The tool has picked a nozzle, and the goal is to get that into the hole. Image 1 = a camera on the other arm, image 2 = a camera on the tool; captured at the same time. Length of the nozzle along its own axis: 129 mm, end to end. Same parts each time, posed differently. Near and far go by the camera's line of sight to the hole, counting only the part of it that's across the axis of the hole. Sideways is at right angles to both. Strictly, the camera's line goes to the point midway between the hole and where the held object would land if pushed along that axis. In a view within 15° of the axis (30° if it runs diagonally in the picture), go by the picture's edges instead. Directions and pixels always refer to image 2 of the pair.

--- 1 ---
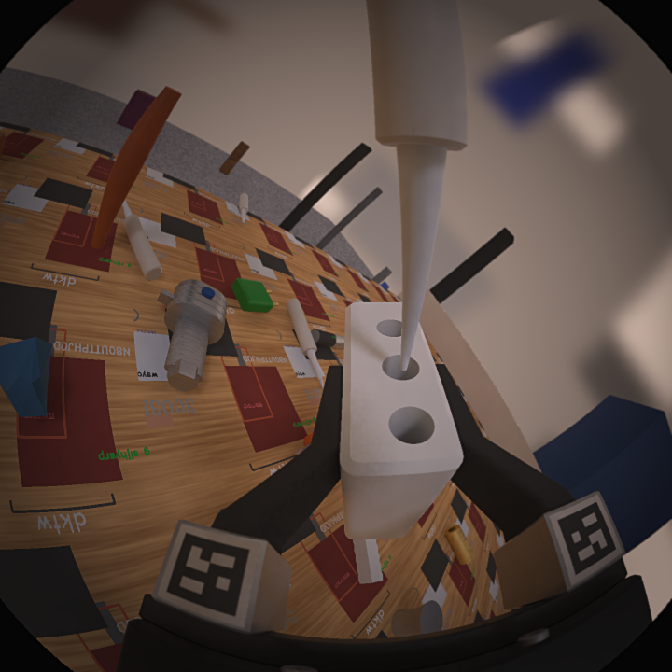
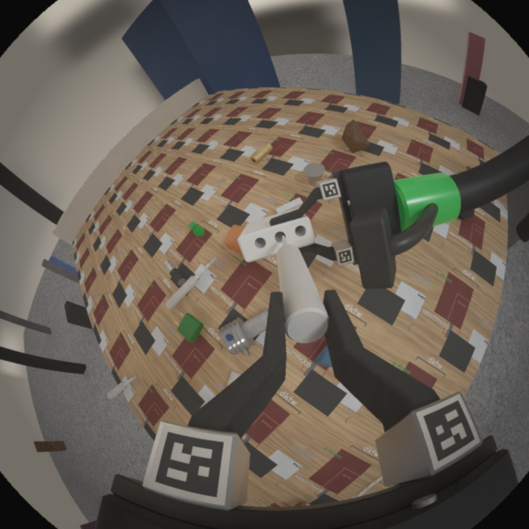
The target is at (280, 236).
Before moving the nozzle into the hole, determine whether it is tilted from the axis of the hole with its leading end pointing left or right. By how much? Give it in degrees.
2 deg left
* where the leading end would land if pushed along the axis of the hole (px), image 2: (283, 236)

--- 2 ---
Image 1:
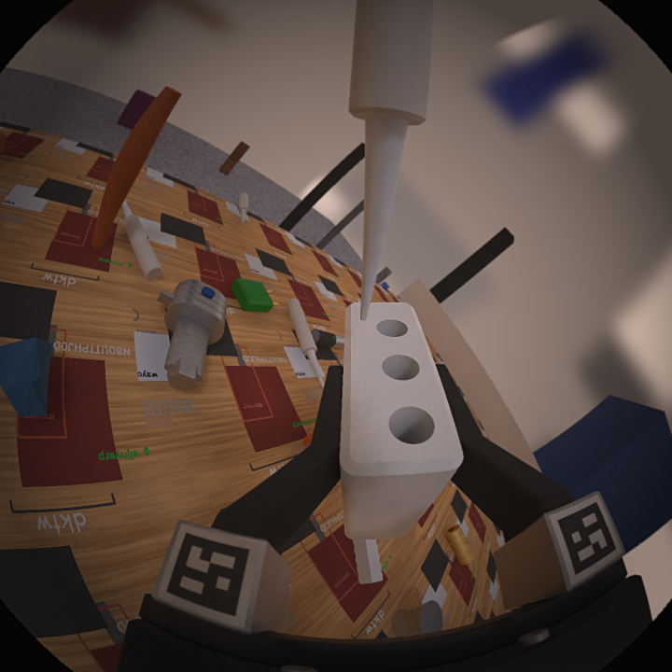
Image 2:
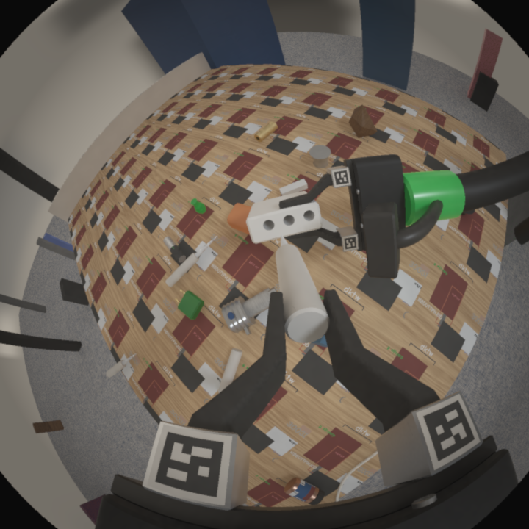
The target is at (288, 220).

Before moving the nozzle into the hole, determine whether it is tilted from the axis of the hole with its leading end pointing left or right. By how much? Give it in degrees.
3 deg left
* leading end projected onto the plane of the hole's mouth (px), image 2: (281, 232)

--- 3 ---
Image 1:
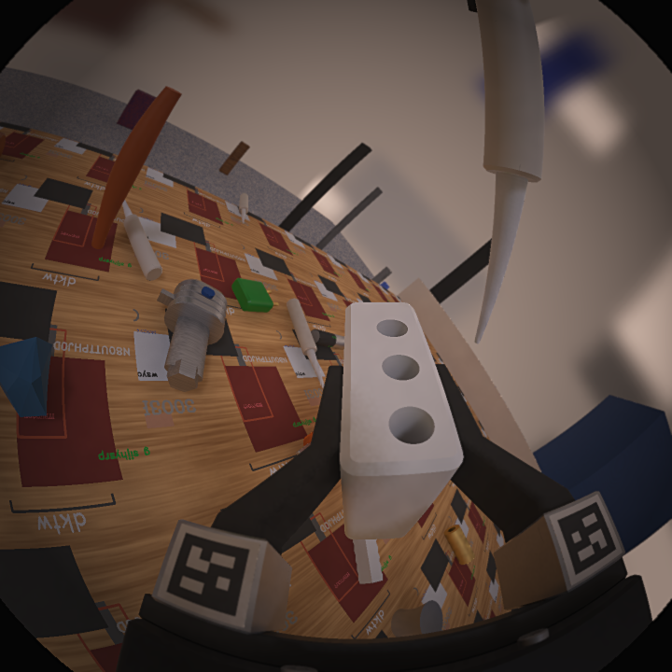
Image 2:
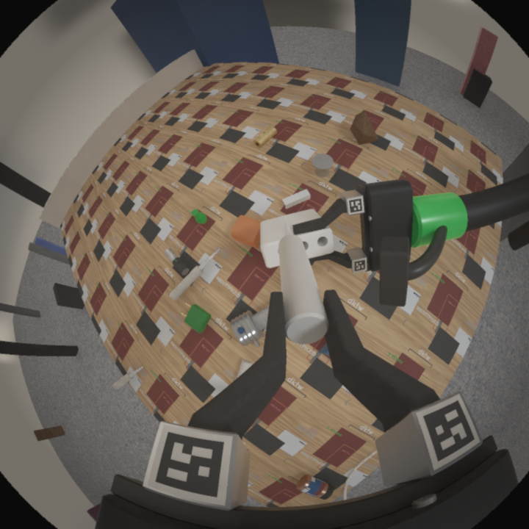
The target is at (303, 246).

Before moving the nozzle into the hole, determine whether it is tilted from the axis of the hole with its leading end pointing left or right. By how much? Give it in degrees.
2 deg right
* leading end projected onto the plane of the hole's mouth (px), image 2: (285, 222)
